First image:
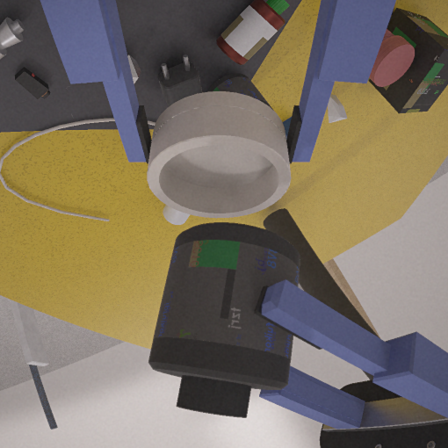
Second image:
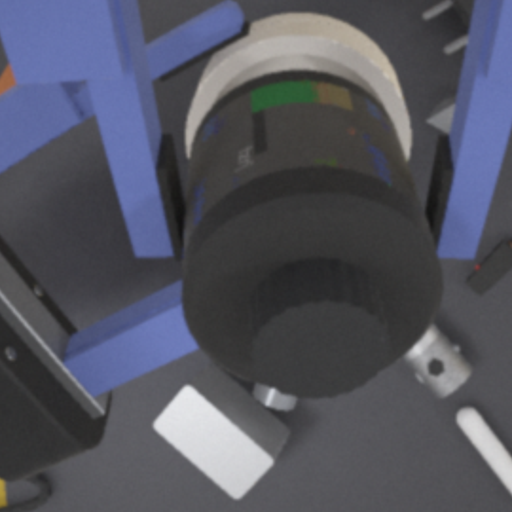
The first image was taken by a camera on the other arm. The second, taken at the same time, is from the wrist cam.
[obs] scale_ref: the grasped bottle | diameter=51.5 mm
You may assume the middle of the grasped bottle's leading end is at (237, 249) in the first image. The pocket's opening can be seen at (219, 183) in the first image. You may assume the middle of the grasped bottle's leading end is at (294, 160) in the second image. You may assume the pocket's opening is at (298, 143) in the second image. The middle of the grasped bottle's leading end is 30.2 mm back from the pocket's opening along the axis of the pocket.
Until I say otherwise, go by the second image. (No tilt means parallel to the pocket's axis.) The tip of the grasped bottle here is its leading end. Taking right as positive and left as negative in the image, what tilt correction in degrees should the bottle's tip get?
5°

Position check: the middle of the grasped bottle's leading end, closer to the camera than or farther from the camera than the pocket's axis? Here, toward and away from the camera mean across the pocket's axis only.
Closer

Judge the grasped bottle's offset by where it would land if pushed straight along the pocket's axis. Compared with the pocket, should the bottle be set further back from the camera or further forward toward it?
Further back

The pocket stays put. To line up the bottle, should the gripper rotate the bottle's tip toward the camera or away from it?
Rotate the tip 8° away from the camera.

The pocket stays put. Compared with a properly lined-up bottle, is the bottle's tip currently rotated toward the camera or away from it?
The tip is rotated 8° toward the camera.

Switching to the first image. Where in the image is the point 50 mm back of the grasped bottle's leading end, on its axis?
(218, 371)

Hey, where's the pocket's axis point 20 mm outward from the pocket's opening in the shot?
(218, 223)

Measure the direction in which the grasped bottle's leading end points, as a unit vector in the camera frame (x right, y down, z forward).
[0.16, -0.85, 0.51]

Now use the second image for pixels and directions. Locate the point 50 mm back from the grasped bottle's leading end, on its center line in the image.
(313, 296)

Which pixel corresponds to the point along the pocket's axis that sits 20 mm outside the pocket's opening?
(297, 173)

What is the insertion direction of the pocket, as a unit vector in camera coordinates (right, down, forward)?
[-0.02, -0.62, 0.78]

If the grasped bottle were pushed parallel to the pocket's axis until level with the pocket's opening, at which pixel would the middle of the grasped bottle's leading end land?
(296, 115)

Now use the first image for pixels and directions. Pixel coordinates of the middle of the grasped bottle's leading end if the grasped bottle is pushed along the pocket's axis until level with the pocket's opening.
(236, 188)

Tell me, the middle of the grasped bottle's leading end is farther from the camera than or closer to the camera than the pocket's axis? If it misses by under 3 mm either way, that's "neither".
Farther

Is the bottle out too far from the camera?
Yes
